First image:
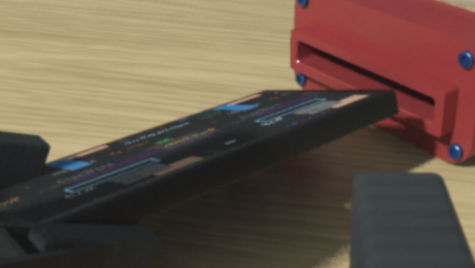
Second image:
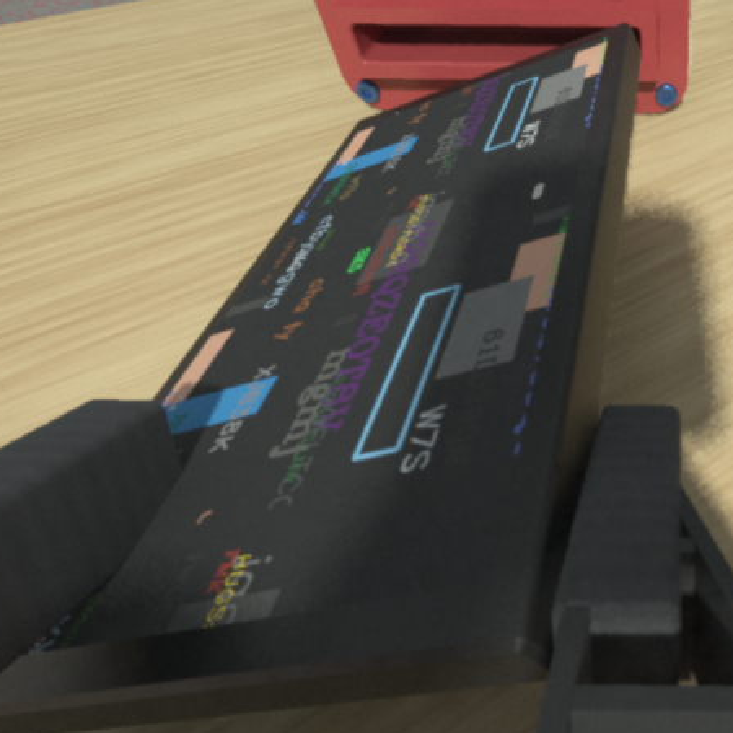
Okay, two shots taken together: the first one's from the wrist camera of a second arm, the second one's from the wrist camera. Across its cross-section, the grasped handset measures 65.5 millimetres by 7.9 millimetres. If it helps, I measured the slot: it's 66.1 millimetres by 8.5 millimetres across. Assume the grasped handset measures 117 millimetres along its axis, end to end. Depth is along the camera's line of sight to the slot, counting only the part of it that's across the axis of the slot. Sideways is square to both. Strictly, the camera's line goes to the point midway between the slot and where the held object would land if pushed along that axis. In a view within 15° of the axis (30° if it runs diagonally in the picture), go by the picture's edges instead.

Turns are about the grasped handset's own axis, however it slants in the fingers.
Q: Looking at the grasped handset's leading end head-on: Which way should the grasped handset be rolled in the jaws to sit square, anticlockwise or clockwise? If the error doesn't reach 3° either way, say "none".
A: Anticlockwise
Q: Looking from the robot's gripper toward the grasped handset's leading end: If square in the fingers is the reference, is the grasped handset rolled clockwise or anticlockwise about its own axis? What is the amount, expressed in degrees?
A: 20° anticlockwise
